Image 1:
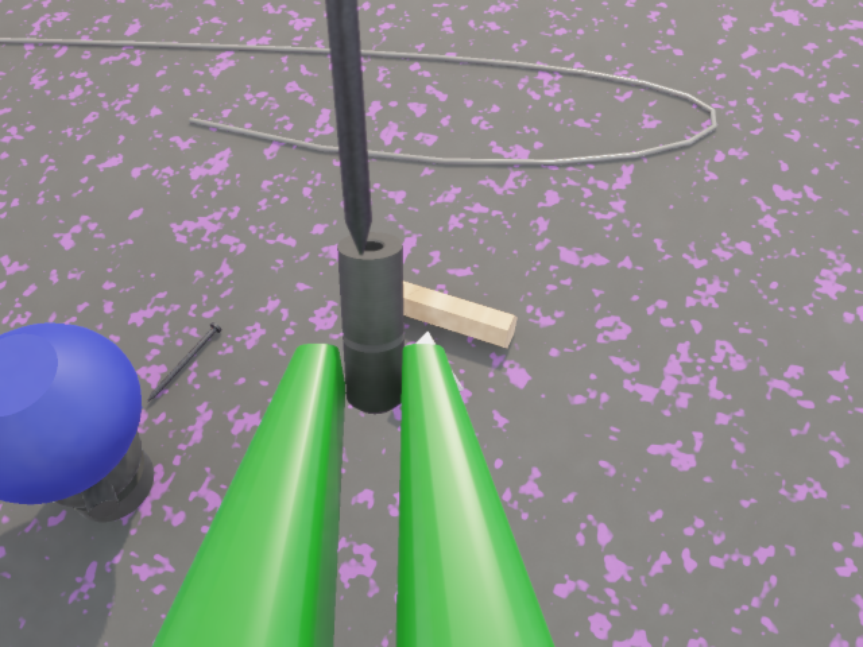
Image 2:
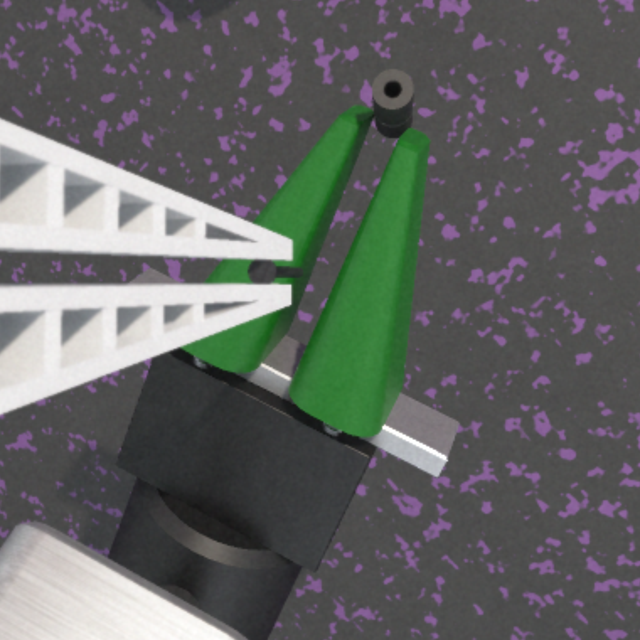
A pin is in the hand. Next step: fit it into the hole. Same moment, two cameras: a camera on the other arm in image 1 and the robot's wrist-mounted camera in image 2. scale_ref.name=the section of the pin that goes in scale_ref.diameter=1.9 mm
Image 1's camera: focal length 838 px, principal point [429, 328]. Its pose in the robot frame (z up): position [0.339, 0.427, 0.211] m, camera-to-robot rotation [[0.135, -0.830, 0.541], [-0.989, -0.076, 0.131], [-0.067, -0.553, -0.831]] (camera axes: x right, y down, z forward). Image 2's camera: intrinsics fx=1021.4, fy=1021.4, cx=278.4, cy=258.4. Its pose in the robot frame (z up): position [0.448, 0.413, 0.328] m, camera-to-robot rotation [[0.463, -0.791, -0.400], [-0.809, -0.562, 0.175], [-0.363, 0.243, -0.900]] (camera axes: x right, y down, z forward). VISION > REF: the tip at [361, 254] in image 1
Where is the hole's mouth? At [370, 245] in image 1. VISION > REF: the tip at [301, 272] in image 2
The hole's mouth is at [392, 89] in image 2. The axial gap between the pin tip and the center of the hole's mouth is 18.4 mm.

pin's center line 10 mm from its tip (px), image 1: [351, 123]
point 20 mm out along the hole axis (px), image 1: [363, 84]
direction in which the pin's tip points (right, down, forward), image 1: [0.02, 0.79, 0.62]
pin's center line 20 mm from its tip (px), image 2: [279, 272]
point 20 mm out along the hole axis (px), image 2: [391, 55]
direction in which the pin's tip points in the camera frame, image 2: [0.19, 0.02, 0.98]
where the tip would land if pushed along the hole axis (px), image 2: [310, 284]
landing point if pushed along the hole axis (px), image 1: [370, 456]
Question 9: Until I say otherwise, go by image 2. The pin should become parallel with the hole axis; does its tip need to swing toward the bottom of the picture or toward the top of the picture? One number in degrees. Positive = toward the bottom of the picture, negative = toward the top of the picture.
+7
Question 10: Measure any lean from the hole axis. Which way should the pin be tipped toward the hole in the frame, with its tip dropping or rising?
dropping
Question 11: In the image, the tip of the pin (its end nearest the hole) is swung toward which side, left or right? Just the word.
right
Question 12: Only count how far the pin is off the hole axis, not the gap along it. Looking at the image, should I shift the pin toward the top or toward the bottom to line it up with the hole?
Shift it toward the top of the image.
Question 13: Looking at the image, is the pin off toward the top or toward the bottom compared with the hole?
It's off toward the bottom of the image.
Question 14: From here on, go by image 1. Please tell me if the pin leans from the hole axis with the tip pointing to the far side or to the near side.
far side
